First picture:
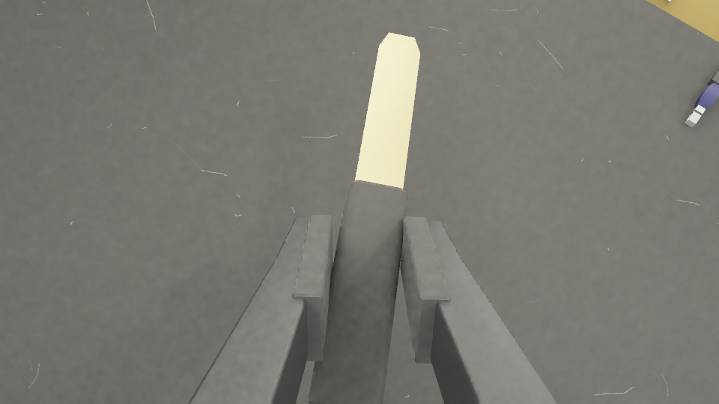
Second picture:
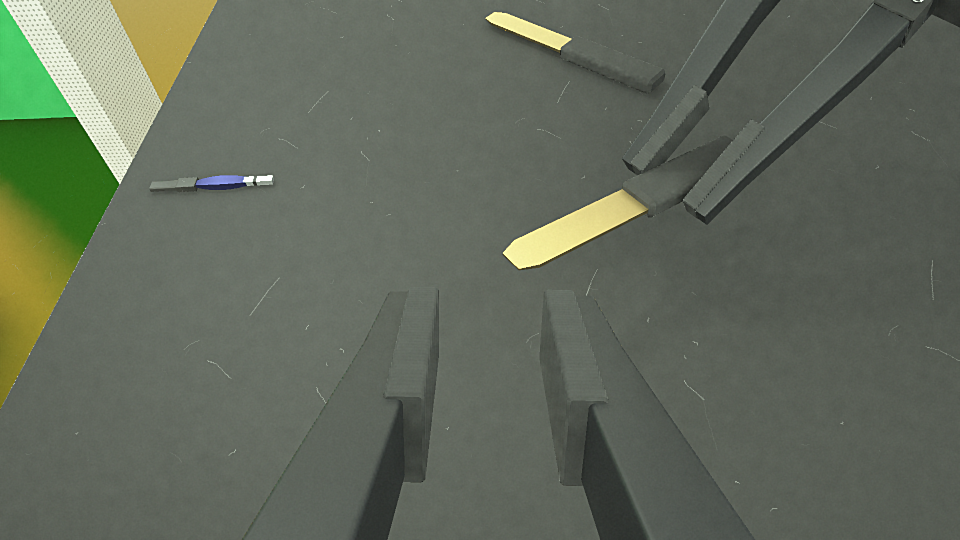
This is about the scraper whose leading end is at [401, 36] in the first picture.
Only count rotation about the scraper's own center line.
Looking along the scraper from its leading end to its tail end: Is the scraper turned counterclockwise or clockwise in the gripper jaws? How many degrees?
6° counterclockwise
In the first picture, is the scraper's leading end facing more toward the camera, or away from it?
Away
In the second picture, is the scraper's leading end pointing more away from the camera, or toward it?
Toward
